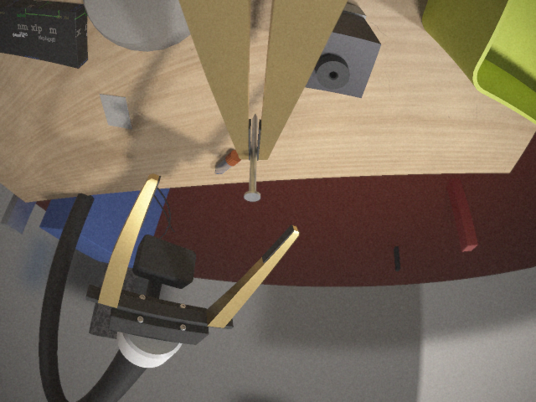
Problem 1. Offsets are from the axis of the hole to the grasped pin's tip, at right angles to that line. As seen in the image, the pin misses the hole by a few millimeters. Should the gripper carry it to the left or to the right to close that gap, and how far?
To the right, 36.1 mm
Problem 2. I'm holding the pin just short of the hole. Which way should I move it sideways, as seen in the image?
Right.
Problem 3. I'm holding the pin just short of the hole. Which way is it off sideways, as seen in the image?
Left.
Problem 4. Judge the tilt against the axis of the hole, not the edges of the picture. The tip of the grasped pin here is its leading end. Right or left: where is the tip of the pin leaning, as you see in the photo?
left
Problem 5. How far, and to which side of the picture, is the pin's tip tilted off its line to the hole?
7° to the left
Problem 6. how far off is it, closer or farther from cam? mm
farther, 24.4 mm
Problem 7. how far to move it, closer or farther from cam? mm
closer, 24.4 mm
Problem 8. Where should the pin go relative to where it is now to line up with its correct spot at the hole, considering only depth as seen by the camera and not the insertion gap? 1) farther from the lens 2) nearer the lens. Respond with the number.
2
